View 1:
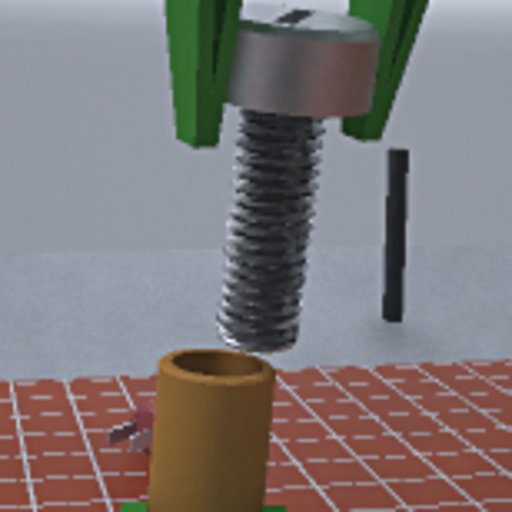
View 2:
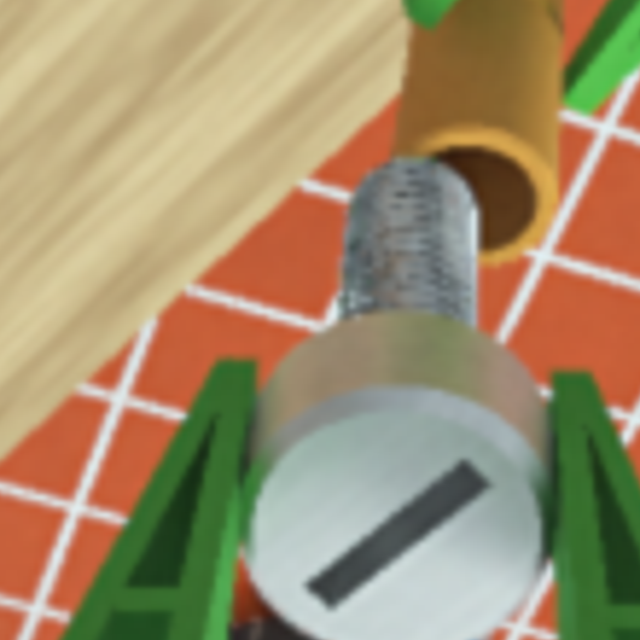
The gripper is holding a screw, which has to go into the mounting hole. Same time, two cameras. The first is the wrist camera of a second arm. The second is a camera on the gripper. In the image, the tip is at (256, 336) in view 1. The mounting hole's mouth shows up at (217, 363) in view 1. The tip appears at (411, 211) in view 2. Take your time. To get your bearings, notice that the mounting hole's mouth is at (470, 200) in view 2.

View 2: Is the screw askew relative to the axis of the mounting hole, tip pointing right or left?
left

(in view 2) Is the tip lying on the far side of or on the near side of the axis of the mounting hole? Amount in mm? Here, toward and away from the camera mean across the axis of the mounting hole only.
0.6 mm to the near side

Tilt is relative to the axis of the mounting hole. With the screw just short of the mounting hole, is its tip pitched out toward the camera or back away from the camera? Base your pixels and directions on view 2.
Back away from the camera
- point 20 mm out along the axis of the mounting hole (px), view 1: (232, 190)
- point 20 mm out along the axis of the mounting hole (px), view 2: (453, 381)
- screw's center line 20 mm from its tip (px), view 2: (404, 364)
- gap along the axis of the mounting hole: 3.1 mm
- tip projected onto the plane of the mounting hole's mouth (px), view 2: (415, 187)
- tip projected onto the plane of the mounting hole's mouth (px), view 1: (253, 362)
